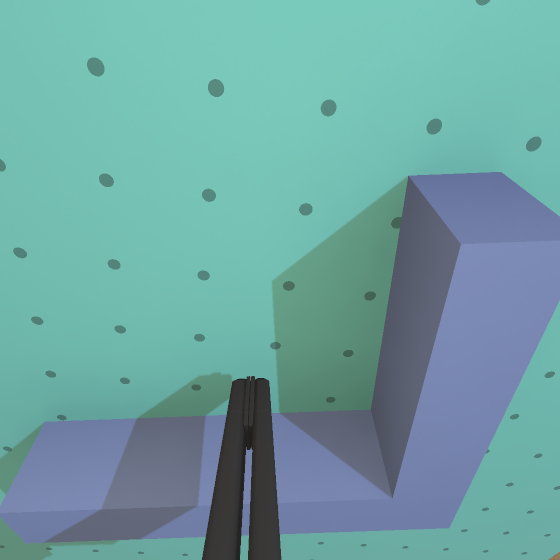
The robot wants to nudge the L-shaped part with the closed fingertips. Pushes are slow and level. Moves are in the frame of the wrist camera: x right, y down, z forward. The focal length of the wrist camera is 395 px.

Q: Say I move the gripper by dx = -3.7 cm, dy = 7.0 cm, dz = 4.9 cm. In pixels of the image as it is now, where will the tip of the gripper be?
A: [179, 513]

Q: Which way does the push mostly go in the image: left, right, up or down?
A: down

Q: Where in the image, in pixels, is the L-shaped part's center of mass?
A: [302, 434]

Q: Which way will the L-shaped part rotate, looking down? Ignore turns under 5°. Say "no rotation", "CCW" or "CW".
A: CCW

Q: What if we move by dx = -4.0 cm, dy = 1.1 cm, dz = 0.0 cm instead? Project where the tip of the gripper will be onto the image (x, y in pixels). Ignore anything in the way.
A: [129, 421]

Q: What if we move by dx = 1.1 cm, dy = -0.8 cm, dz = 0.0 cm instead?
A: [285, 363]

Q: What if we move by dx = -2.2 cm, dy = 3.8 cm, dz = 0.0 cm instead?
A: [185, 503]
